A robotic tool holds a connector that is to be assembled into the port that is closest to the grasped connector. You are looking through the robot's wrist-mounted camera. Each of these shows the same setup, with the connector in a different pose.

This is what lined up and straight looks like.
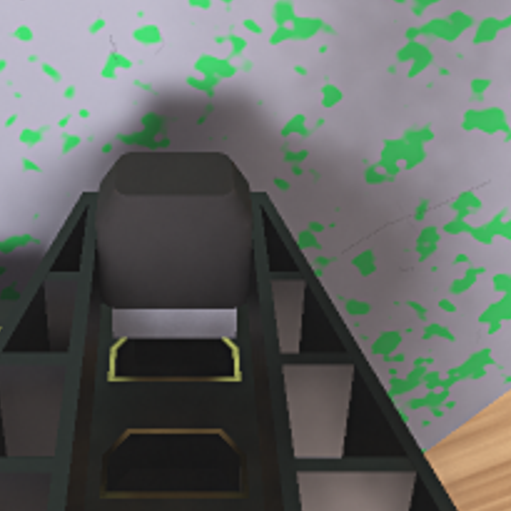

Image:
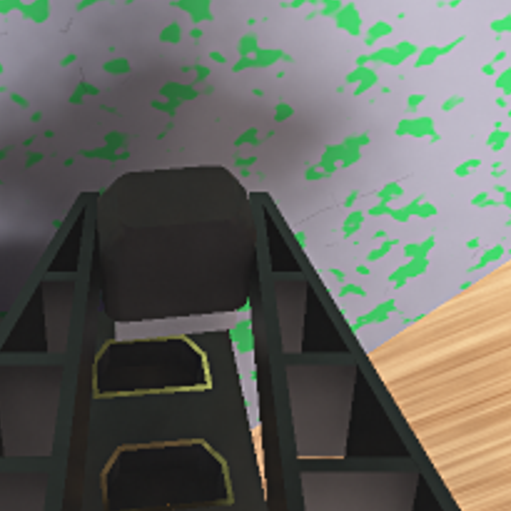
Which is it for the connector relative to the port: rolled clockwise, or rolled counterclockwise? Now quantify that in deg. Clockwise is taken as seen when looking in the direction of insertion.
0.5° clockwise
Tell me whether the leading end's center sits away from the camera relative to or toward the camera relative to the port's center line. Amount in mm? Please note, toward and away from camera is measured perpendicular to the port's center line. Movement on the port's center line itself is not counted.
3.6 mm toward
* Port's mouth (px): [149, 364]
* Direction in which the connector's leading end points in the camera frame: [-0.02, 0.75, 0.66]

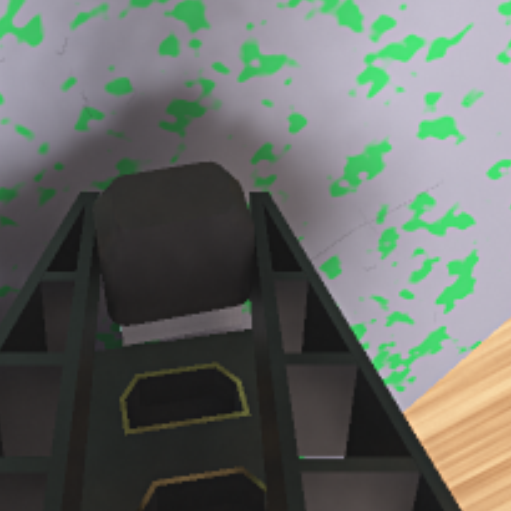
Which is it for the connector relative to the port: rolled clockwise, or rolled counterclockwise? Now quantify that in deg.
0.9° counterclockwise
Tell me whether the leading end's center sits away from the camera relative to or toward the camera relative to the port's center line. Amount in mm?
3.6 mm away
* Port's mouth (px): [182, 396]
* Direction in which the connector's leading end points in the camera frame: [0.04, 0.76, 0.65]

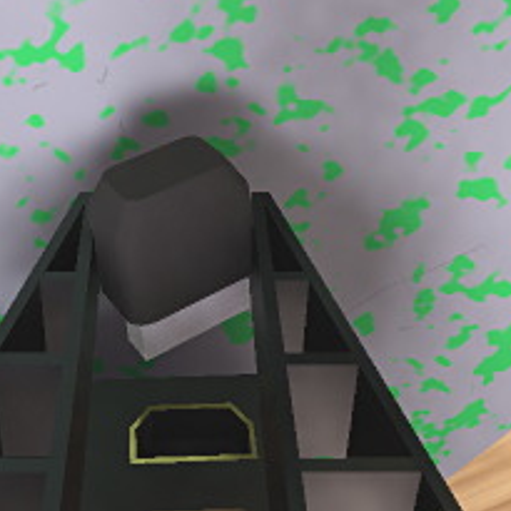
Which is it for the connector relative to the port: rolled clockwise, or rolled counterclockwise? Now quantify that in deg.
28.3° counterclockwise
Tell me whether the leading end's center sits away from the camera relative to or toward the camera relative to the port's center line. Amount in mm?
2.0 mm away
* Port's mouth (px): [192, 432]
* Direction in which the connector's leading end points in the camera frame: [0.11, 0.89, 0.44]

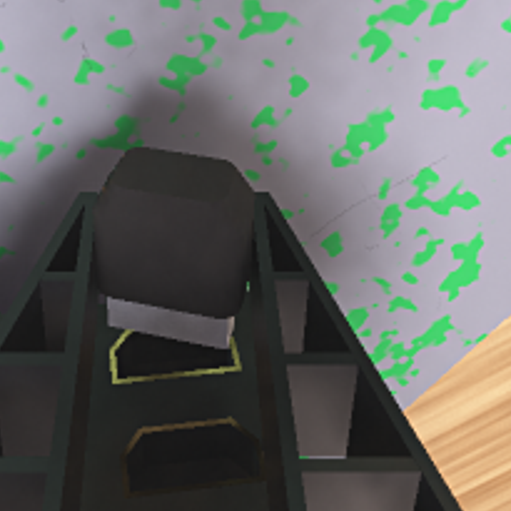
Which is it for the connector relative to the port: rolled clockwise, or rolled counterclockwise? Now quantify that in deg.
22.6° clockwise
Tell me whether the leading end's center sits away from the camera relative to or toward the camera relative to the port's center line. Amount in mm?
2.5 mm toward
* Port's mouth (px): [173, 350]
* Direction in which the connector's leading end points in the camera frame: [0.00, 0.87, 0.50]

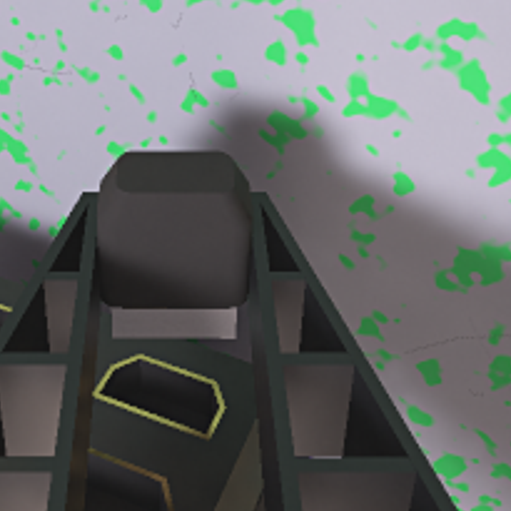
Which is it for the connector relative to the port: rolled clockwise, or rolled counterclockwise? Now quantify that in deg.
24.6° counterclockwise
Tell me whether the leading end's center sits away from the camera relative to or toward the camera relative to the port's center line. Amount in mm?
1.6 mm away
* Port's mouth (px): [163, 392]
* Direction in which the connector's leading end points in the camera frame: [-0.01, 0.87, 0.48]

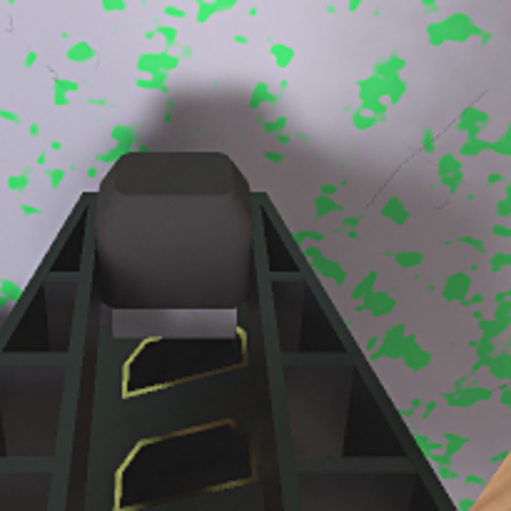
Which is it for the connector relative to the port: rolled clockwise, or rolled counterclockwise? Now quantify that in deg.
0.0°
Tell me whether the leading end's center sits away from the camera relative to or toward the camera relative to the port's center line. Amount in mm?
2.0 mm away
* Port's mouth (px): [184, 354]
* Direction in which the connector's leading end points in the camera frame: [0.00, 0.87, 0.50]

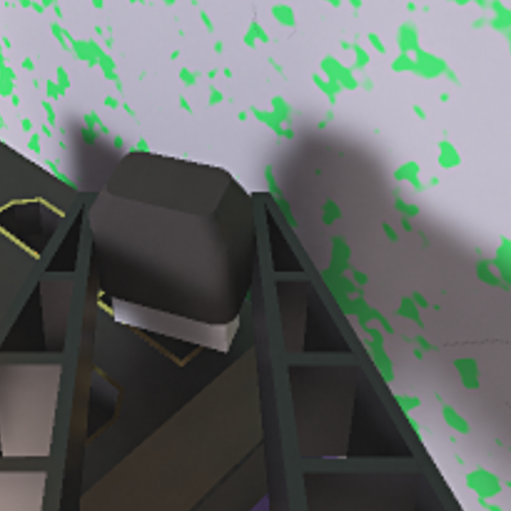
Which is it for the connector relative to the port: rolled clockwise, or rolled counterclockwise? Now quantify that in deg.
21.3° counterclockwise
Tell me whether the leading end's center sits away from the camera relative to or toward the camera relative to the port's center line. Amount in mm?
3.5 mm toward
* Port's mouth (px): [158, 312]
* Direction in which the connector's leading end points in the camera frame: [0.07, 0.83, 0.56]
